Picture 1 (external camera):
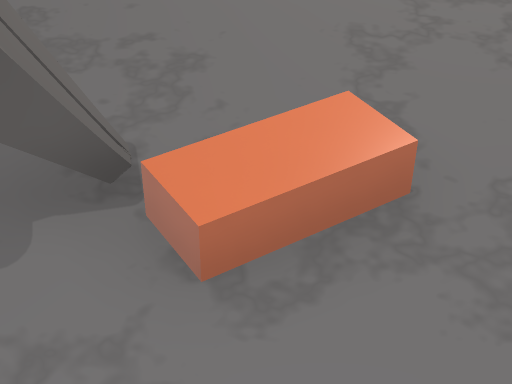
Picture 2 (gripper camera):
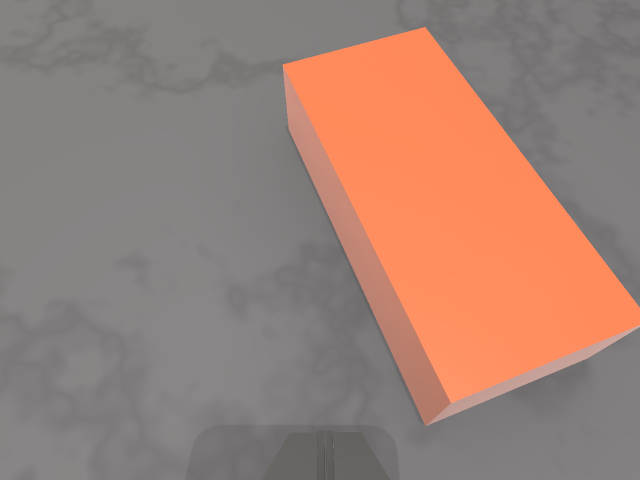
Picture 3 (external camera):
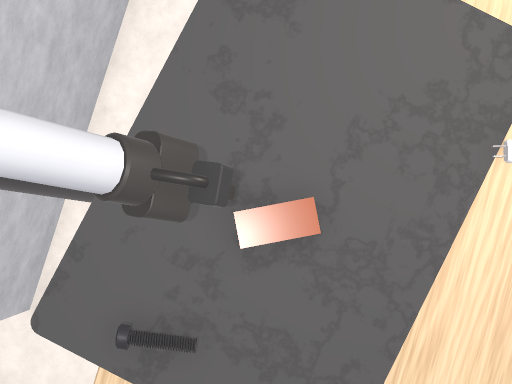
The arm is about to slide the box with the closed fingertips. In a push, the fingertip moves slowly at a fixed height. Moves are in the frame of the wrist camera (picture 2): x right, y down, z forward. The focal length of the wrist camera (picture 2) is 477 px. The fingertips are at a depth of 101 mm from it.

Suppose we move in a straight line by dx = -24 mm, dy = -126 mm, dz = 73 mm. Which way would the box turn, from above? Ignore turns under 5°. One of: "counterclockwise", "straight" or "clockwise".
straight

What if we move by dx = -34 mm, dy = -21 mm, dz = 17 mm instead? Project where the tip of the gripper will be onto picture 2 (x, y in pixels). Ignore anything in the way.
(188, 339)
